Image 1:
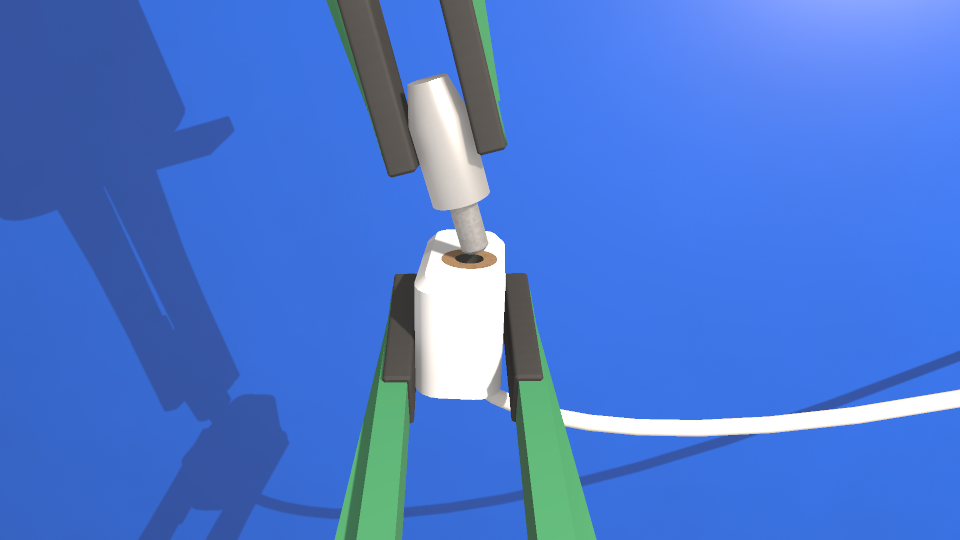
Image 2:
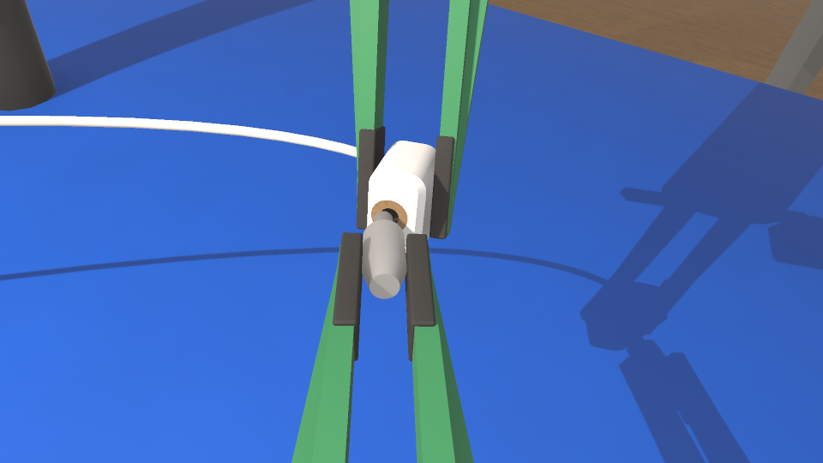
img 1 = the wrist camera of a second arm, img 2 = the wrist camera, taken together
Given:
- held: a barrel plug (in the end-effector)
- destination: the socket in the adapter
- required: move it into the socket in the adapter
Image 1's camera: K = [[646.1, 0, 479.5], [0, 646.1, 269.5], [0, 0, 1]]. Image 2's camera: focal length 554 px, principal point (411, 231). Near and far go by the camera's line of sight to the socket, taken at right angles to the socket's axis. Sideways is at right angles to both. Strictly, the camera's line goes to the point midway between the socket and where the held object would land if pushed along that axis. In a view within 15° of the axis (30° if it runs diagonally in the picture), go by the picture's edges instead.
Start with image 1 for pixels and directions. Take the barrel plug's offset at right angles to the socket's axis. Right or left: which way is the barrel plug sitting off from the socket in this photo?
right

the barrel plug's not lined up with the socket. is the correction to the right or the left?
to the left

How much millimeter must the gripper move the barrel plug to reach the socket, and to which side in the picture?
1 mm to the left

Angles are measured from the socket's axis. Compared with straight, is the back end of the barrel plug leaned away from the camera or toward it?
Toward the camera

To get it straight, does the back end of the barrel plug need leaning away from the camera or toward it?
Away from the camera

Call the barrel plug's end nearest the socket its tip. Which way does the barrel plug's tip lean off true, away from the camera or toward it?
Away

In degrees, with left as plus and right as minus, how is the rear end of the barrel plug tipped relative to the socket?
+16.4°

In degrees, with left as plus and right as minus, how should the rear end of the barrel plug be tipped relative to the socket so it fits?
-16.4°
